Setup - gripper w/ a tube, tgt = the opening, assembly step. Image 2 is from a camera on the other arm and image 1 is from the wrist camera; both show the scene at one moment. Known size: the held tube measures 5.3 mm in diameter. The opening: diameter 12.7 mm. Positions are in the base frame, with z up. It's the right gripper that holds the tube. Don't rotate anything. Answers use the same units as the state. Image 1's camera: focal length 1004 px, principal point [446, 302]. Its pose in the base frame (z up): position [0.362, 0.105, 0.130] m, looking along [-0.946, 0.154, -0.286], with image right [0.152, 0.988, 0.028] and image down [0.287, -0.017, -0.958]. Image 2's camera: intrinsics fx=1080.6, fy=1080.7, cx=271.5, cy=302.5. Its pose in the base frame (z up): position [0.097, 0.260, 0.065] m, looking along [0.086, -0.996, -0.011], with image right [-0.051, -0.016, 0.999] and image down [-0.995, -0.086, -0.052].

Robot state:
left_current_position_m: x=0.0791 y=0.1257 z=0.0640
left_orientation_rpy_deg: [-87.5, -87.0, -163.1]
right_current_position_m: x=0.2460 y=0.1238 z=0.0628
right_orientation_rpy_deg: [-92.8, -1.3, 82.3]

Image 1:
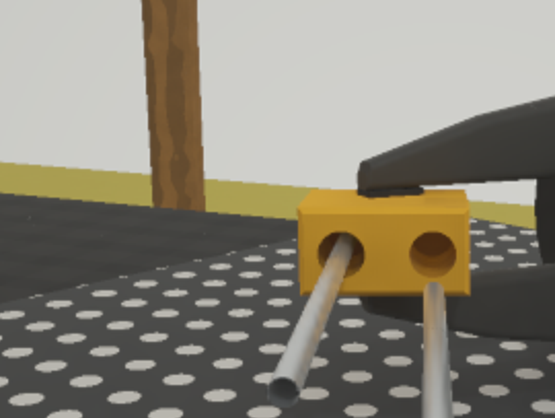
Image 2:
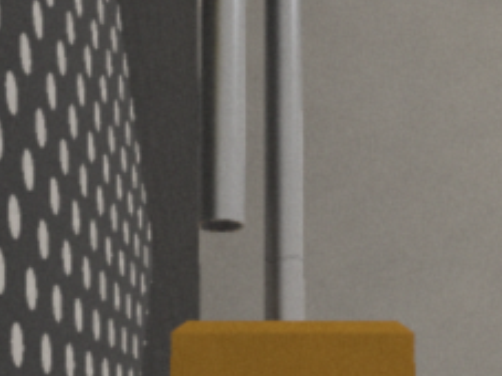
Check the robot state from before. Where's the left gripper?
x=0.0791 y=0.1257 z=0.0640
